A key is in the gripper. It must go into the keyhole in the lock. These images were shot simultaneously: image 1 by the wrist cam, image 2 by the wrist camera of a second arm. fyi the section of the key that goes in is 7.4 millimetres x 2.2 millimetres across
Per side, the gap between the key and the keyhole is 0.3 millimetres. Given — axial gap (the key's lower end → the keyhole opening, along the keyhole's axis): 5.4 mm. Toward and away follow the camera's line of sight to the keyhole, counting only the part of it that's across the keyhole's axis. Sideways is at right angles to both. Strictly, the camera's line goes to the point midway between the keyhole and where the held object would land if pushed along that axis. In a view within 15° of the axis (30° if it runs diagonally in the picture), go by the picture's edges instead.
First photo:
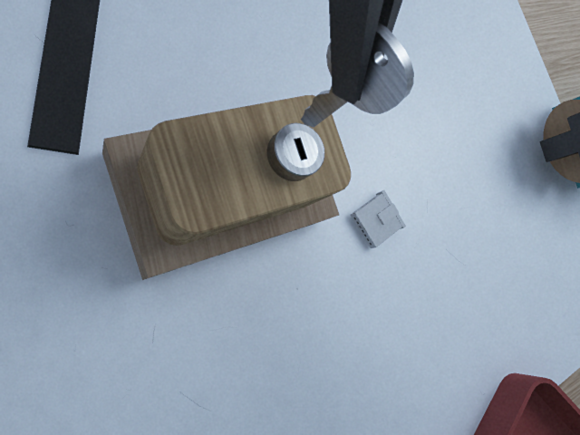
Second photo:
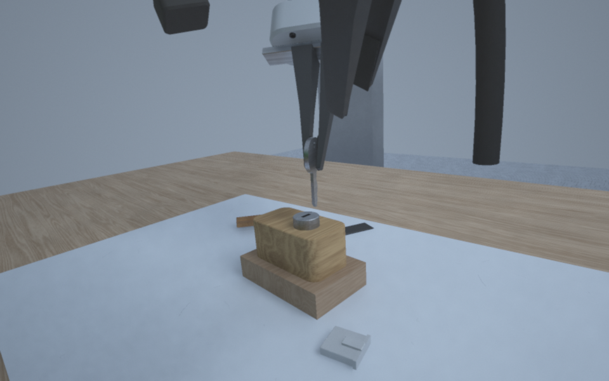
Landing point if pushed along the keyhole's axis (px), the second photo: (315, 213)
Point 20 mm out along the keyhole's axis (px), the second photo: (304, 189)
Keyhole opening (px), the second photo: (305, 215)
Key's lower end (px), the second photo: (315, 206)
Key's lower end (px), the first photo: (304, 120)
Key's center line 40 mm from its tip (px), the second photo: (312, 151)
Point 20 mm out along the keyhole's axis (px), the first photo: (327, 129)

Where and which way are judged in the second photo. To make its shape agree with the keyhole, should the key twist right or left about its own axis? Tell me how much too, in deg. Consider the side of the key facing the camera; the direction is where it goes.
Left, 24 degrees

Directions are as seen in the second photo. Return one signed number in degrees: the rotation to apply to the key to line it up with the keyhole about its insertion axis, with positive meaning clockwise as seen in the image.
24
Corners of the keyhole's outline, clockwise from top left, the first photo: (293, 138), (300, 137), (307, 159), (300, 160)

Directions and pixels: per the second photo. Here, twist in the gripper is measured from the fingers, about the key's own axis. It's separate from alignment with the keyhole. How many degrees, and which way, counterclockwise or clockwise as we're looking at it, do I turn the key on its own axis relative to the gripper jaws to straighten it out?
6 degrees counterclockwise

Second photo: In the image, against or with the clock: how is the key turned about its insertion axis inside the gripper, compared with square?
with the clock
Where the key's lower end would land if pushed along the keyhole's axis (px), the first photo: (298, 125)
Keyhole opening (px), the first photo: (300, 149)
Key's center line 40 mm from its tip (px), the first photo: (372, 65)

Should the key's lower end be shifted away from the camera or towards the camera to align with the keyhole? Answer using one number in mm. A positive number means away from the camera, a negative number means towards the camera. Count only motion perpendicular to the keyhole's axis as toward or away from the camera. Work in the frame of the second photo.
-4

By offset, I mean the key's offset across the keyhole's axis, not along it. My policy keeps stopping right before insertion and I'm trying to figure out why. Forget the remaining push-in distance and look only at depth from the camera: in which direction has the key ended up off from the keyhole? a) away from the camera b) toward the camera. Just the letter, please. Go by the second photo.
a

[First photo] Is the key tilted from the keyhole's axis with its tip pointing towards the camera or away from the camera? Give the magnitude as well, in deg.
Towards, 1 degree
